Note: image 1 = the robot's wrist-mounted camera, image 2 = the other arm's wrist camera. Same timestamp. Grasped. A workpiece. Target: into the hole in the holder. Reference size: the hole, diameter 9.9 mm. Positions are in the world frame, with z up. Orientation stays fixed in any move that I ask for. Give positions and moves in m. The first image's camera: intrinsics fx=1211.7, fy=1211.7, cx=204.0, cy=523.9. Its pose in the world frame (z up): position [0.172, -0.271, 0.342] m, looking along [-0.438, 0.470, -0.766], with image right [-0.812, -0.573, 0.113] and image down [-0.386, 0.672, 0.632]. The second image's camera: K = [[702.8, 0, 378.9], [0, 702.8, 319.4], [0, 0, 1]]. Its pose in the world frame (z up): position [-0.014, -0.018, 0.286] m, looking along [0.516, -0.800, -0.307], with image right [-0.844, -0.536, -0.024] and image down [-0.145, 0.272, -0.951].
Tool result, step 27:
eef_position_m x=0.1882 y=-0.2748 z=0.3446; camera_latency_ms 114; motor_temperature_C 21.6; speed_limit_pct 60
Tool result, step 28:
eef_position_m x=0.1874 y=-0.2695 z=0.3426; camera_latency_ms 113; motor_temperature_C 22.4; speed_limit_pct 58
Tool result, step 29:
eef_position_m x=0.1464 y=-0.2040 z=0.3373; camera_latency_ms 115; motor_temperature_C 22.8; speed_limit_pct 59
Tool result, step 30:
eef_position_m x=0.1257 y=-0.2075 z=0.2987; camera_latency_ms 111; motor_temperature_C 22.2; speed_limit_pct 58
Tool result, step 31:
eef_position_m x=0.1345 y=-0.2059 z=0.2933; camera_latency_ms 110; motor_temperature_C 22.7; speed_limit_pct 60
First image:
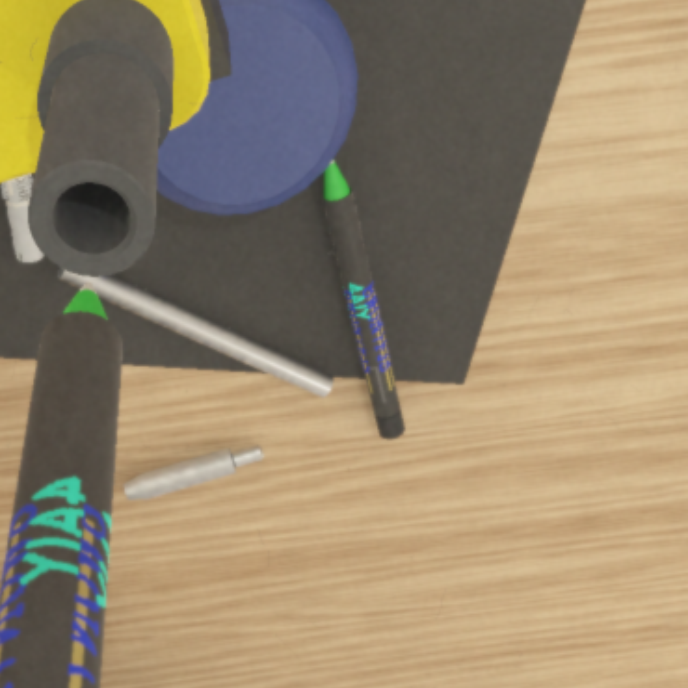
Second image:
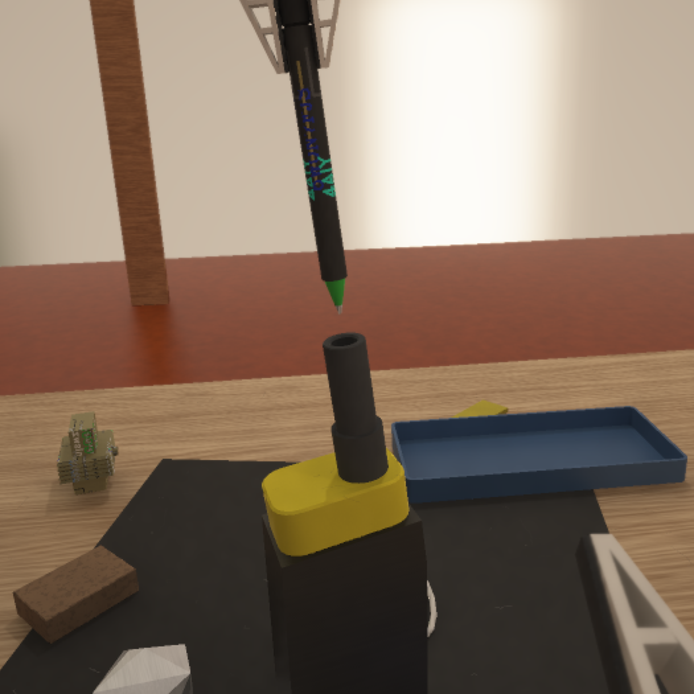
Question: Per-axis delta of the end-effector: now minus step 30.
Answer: x=0.0088 y=0.0016 z=-0.0054
